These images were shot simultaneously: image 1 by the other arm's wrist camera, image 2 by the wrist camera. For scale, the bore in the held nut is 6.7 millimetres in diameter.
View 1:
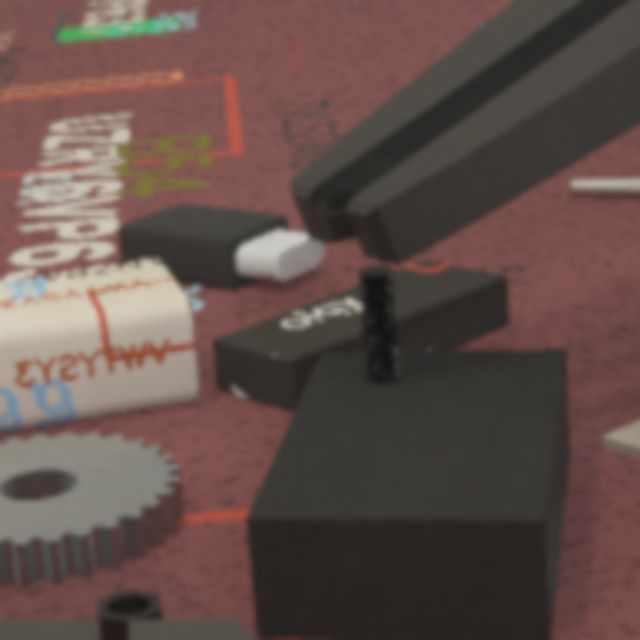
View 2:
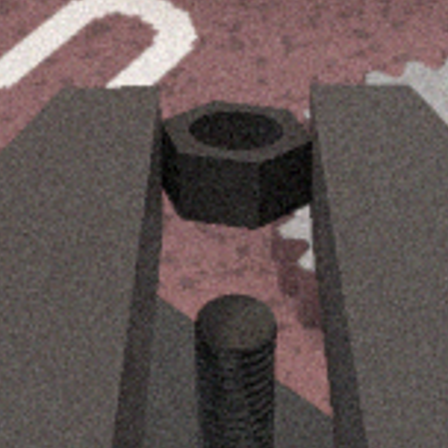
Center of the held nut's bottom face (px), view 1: [354, 228]
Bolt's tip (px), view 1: [374, 269]
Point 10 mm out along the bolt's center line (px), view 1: [370, 212]
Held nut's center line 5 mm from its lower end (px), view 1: [345, 201]
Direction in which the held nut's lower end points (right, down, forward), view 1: [0.32, 0.87, 0.37]
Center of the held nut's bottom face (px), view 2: [234, 197]
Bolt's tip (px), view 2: [235, 320]
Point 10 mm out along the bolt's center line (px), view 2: [236, 209]
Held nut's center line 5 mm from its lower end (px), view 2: [236, 131]
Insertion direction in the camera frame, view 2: [0.00, 0.89, 0.46]
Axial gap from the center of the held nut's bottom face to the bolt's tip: 8.1 mm
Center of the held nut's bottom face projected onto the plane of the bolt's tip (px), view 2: [234, 284]
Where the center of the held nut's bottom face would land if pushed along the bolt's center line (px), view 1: [357, 274]
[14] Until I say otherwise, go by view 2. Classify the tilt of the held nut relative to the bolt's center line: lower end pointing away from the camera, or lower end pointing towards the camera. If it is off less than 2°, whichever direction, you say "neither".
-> Towards
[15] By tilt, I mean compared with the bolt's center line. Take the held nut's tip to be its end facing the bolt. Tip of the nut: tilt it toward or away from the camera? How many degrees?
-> Away, 14°
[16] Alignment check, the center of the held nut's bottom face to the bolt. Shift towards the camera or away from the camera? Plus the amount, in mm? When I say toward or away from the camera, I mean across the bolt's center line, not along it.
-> Towards, 3.7 mm
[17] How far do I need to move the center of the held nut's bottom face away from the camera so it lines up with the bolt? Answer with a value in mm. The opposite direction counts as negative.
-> -3.7
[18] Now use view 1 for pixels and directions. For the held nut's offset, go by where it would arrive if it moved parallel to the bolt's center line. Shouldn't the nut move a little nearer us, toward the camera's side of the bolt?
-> No
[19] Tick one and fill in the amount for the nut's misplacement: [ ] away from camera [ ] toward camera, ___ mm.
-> Toward camera, 2.2 mm
